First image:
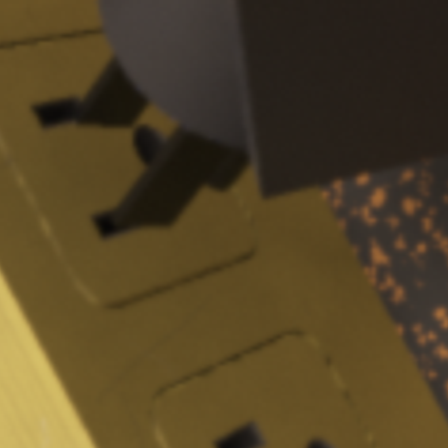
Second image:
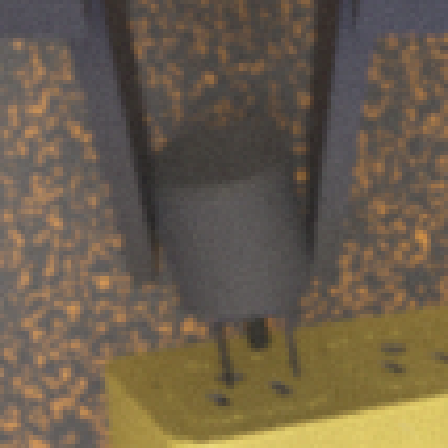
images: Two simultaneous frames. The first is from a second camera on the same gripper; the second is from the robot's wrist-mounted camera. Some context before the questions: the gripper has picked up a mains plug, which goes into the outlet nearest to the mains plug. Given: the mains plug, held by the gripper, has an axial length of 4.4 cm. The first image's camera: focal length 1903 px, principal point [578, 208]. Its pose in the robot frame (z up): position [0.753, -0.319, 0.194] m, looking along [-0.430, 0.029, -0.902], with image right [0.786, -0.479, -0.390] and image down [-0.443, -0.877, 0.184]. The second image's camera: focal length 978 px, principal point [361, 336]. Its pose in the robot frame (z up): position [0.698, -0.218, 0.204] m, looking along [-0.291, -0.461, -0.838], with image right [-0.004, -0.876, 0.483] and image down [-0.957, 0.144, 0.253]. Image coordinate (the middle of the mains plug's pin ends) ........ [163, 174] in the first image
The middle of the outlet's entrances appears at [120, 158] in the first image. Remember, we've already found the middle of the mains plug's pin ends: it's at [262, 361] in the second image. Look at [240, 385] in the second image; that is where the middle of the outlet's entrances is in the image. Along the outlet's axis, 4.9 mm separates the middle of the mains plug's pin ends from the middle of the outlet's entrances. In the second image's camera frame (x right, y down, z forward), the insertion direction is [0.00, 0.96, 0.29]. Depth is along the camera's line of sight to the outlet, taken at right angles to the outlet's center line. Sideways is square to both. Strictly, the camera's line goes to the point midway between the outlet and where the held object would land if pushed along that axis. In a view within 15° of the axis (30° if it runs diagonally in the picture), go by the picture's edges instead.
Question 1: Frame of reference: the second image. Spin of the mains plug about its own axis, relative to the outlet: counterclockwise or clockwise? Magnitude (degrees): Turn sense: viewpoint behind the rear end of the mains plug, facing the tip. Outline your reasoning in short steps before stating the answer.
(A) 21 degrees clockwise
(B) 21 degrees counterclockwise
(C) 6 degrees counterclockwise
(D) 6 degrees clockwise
Across its tip, its midline runs from [226, 367] to [297, 354]
Matched to the outlet, that would run from [229, 374] to [294, 348]
So it's rolled about 21° clockwise
Final answer: A
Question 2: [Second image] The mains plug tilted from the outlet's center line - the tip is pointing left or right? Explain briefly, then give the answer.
Tip at [262, 361]
30 mm back along its center line: [233, 224]
If it were straight, that would be at [256, 210]
The difference has a component of 23.7 px left
At about 5.44 px/mm, that's 23.7 / 5.44 = 4.4 mm
Its rear end leans asin(4.4 / 30) = 8° that way, so its tip points right
Final answer: Right
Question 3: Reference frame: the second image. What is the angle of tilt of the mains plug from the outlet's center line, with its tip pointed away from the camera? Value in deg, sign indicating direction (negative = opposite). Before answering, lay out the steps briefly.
If it were straight, the mains plug would be seen about 72° from end-on
It's seen about 57° from end-on
Its rear end leans 72 - 57 = 15° towards the camera, so its tip points away from the camera
Final answer: 15
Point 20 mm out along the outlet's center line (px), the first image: [257, 68]
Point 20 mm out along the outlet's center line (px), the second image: [236, 288]
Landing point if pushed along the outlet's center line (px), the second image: [263, 384]
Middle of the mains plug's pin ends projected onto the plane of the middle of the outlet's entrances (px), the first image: [130, 195]
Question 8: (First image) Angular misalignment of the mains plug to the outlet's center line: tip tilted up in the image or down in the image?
Down
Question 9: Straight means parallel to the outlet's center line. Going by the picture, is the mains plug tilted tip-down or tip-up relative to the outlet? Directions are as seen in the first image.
tip-down
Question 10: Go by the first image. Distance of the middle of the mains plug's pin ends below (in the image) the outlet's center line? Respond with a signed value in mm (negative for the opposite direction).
3.8
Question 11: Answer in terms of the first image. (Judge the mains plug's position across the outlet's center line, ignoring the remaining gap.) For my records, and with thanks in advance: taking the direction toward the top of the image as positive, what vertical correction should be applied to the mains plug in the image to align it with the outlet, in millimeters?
+3.8 mm
